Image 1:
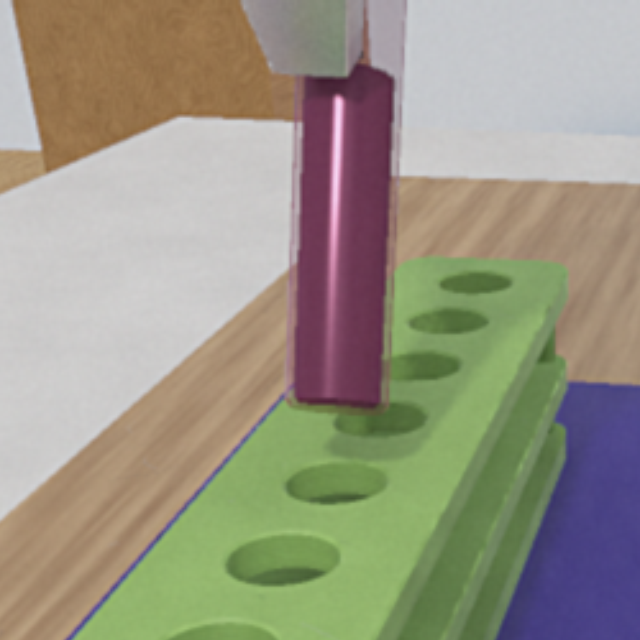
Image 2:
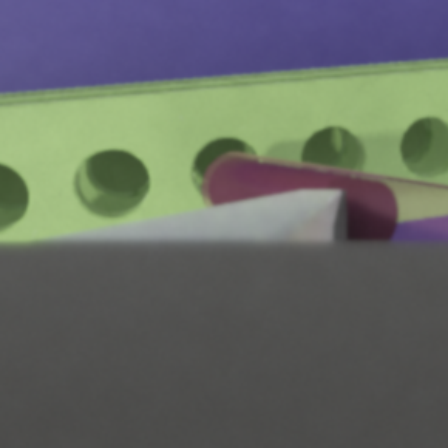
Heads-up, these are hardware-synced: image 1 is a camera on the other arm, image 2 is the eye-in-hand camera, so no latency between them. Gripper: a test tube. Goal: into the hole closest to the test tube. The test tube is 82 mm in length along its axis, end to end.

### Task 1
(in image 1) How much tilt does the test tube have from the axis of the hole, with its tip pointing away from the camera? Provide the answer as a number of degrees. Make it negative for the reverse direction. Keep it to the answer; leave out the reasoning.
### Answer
-26
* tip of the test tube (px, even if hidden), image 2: (230, 186)

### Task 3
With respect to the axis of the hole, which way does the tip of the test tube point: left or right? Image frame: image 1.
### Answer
left

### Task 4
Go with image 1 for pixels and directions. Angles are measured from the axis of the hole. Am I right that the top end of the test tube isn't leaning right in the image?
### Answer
No
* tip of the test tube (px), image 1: (336, 410)
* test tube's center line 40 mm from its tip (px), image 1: (348, 119)
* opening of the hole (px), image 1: (336, 480)
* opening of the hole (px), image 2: (228, 170)
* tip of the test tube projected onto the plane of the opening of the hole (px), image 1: (343, 481)

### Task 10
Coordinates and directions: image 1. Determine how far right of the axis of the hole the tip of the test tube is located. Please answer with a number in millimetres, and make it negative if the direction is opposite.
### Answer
1.0
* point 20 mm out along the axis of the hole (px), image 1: (324, 349)
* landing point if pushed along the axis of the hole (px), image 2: (227, 175)
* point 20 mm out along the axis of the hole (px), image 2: (233, 189)

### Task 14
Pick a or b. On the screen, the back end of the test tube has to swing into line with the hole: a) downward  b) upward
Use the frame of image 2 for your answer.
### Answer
a
